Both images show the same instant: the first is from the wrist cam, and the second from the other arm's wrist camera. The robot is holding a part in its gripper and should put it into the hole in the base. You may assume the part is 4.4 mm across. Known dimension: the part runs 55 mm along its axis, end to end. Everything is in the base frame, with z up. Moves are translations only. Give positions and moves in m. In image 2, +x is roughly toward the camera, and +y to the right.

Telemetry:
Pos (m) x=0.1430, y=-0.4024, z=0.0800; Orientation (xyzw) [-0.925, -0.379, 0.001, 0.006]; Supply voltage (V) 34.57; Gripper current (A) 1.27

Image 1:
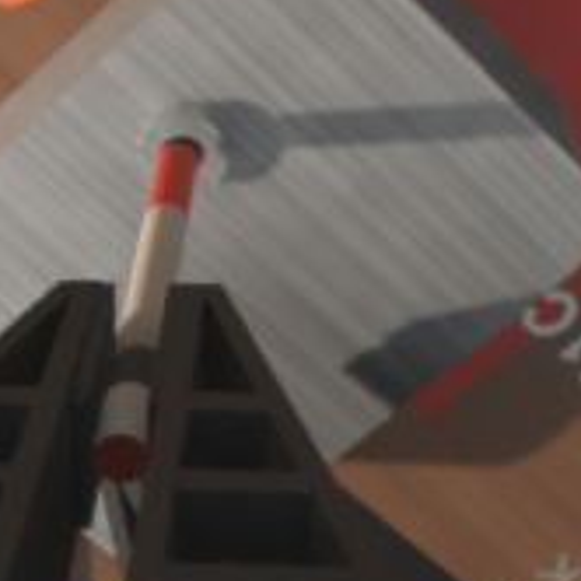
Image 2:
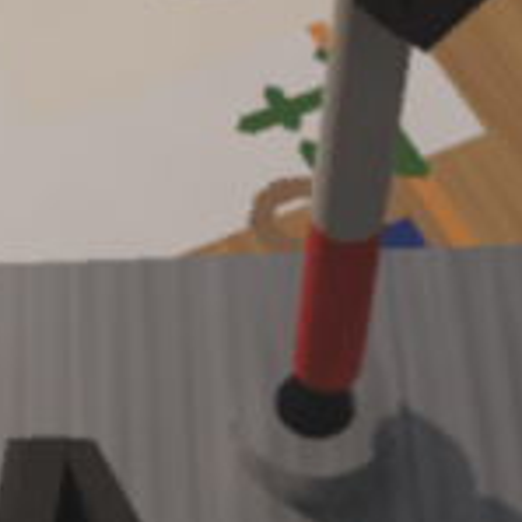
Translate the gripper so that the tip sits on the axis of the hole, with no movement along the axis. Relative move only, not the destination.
x=0.0009, y=-0.0006, z=0.0000
